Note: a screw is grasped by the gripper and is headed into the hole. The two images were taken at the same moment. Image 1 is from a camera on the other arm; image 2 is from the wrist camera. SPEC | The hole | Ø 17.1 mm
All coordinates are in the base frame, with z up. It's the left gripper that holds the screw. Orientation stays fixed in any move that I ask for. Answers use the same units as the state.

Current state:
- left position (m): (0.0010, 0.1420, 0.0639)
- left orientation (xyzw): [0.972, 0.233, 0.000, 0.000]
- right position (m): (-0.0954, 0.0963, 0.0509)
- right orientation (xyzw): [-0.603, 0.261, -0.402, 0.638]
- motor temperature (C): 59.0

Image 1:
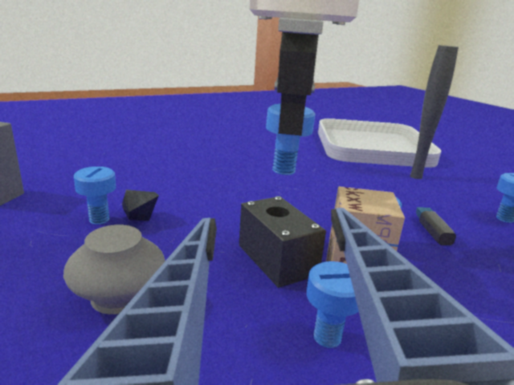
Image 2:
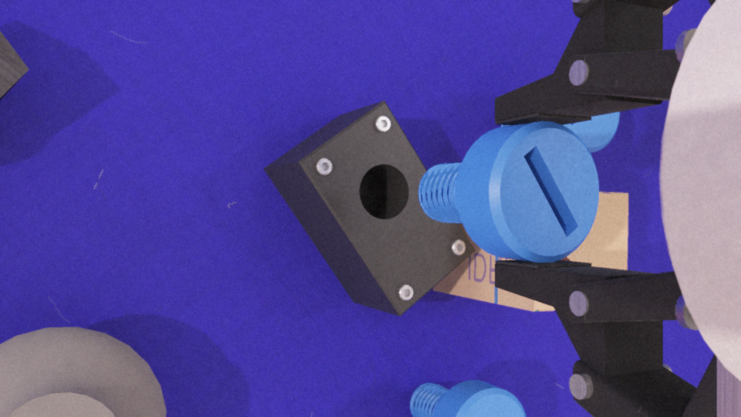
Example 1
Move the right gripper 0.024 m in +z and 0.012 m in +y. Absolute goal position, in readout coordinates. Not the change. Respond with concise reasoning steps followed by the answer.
Now at (-0.0954, 0.0963, 0.0509)
Move by (0.0000, 0.0120, 0.0240)
x: -0.0954 + 0.0000 = -0.0954
y: 0.0963 + 0.0120 = 0.1083
z: 0.0509 + 0.0240 = 0.0749
Final answer: (-0.0954, 0.1083, 0.0749)

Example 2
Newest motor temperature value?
59.0 C
